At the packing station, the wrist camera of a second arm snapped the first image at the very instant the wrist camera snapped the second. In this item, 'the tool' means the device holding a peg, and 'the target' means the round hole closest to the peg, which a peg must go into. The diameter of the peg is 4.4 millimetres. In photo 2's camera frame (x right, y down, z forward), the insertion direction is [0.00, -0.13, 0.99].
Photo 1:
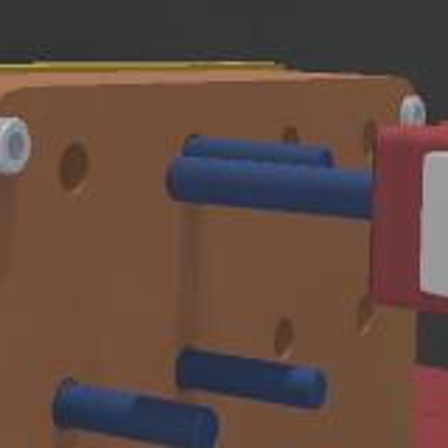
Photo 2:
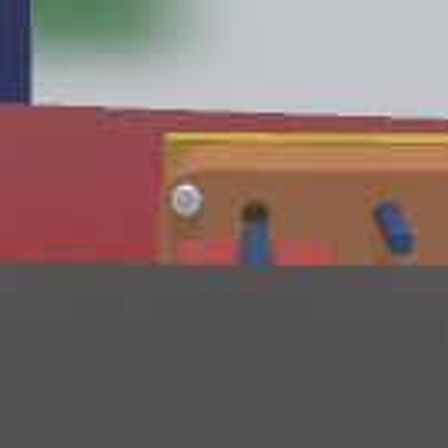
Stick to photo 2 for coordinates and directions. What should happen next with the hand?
It's lined up and straight, so guide it straight in.
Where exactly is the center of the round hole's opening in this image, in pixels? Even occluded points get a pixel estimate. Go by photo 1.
x=74, y=168
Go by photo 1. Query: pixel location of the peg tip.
x=175, y=178
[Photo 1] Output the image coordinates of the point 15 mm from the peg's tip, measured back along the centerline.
x=316, y=190
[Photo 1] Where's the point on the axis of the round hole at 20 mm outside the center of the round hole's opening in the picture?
x=250, y=184
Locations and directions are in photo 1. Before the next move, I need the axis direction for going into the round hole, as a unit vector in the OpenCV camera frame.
[-0.83, -0.03, 0.56]
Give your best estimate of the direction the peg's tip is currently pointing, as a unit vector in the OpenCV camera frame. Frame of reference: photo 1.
[-0.83, -0.03, 0.56]
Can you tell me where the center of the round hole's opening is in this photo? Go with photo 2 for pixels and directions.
x=255, y=215
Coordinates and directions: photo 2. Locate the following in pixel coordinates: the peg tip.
x=255, y=234
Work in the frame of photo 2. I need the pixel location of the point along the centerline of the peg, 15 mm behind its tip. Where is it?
x=254, y=263
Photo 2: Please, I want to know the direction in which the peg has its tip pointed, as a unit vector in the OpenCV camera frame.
[0.00, -0.13, 0.99]
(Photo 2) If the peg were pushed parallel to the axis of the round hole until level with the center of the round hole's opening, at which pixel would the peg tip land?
x=255, y=215
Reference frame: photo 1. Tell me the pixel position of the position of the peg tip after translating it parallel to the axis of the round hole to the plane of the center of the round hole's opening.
x=74, y=169
